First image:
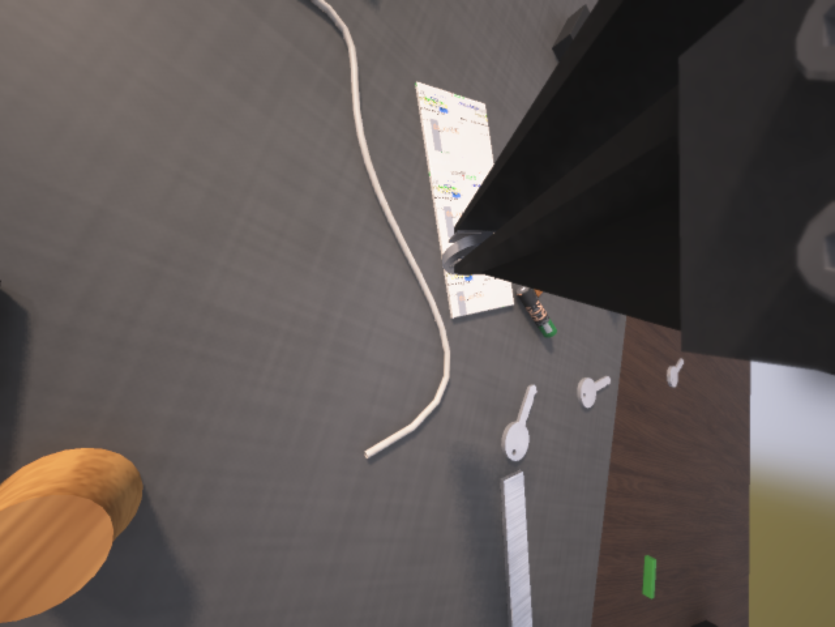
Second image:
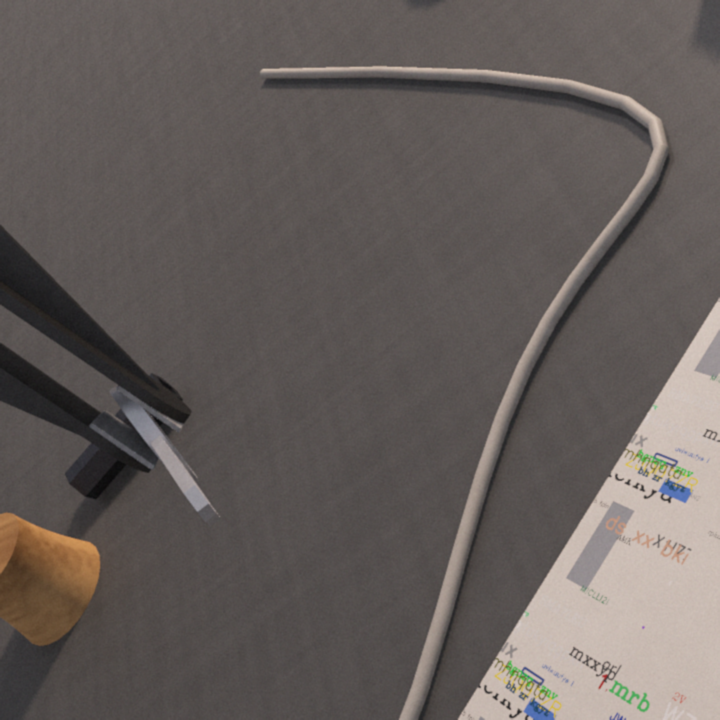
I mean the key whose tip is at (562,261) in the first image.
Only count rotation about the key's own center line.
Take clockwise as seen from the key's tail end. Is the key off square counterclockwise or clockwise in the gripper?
counterclockwise
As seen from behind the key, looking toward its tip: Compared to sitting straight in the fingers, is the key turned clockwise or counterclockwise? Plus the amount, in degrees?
counterclockwise, 19.2 deg
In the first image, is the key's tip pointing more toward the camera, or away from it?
away
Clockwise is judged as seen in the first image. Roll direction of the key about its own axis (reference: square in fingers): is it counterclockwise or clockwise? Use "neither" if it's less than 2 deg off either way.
counterclockwise
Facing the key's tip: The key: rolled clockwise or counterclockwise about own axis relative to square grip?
clockwise
